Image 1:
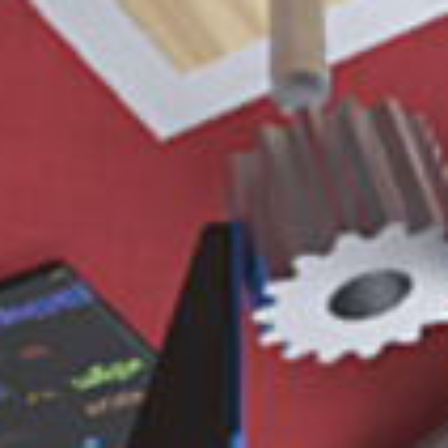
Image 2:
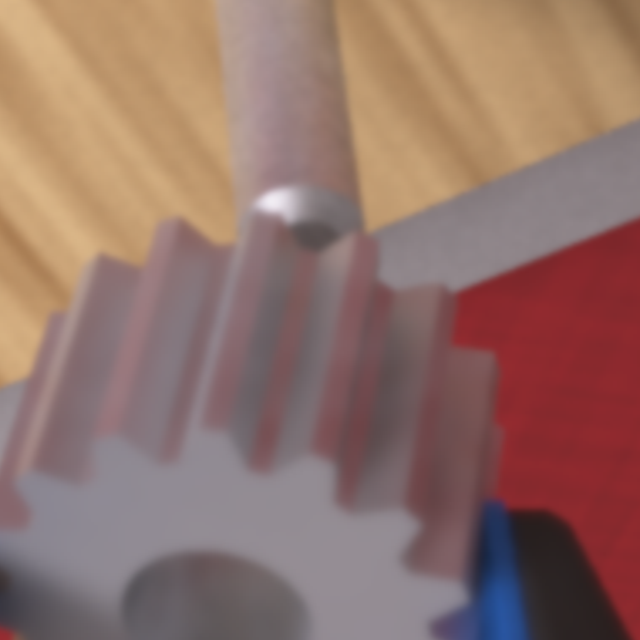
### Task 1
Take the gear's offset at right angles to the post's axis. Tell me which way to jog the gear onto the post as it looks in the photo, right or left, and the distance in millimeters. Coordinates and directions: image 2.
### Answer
Right, 2.2 millimeters
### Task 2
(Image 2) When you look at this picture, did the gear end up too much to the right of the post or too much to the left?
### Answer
left
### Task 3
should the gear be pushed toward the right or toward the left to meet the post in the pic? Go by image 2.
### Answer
toward the right
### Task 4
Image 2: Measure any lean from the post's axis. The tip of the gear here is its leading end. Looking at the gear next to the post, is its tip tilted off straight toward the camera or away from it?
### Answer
Its tip is tilted off away from the camera.
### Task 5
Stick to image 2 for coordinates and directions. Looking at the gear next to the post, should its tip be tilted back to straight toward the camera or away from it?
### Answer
Its tip should be tilted back toward the camera.
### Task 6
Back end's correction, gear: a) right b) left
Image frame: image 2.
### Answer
a
